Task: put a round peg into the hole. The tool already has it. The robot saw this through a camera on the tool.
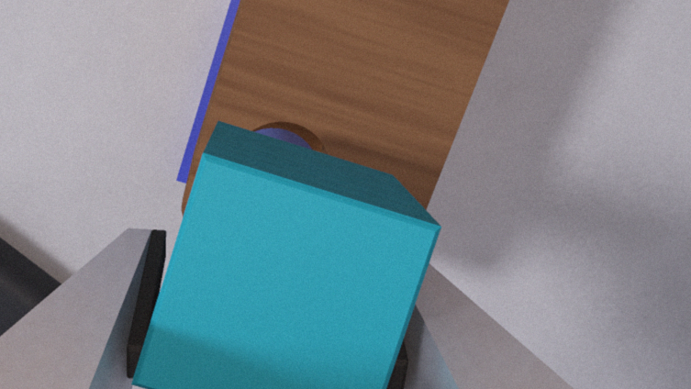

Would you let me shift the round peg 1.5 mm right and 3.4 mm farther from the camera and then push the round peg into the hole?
Not yet. Swing the round peg's back end 11° farther from the camera, pivoting on its leading end. Then make that move, and guide it straight in.

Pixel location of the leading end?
(272, 174)

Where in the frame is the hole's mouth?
(281, 168)

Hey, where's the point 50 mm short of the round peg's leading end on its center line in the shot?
(279, 246)

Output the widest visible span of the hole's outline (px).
97 px

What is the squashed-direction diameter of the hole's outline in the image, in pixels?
91 px

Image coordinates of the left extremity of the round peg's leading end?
(225, 176)

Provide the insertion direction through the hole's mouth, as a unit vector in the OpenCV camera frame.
[0.00, -0.29, 0.96]

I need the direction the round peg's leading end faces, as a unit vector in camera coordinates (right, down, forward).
[-0.01, -0.11, 0.99]

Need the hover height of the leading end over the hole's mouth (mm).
12.6 mm

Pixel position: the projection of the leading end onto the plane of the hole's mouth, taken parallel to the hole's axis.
(272, 151)

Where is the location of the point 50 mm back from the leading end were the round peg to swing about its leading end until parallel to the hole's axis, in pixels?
(277, 324)

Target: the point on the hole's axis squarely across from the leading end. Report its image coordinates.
(282, 193)

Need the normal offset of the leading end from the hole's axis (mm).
3.7 mm
